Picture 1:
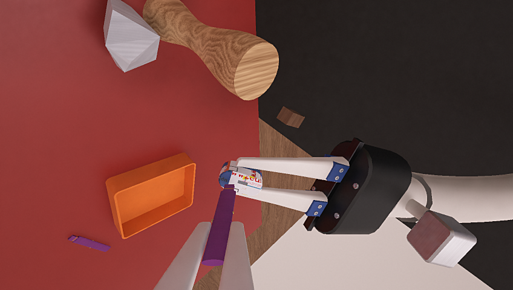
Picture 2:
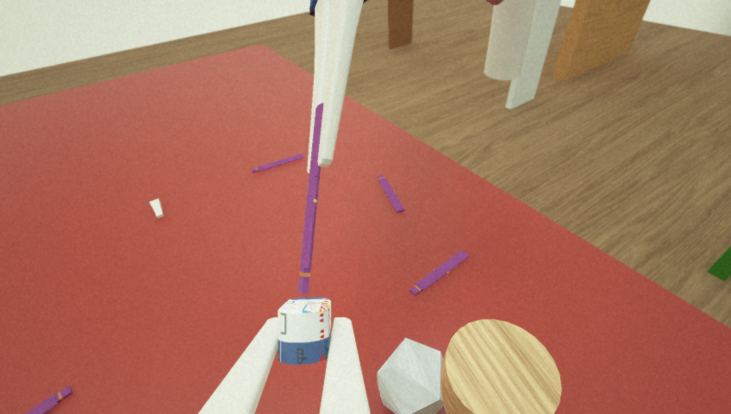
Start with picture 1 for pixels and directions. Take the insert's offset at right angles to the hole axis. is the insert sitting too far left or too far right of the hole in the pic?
too far left

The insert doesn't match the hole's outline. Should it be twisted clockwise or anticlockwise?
clockwise

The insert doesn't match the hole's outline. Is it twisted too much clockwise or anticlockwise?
anticlockwise

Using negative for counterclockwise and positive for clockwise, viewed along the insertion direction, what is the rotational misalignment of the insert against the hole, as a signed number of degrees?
-19°

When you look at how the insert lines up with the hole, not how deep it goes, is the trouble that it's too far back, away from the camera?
Yes

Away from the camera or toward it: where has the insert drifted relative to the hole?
Away from it

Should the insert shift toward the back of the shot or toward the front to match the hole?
Toward the front

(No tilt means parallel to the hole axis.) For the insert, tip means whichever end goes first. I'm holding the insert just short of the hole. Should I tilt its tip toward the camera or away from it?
Toward the camera.

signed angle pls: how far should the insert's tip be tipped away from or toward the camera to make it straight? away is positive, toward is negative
-6°
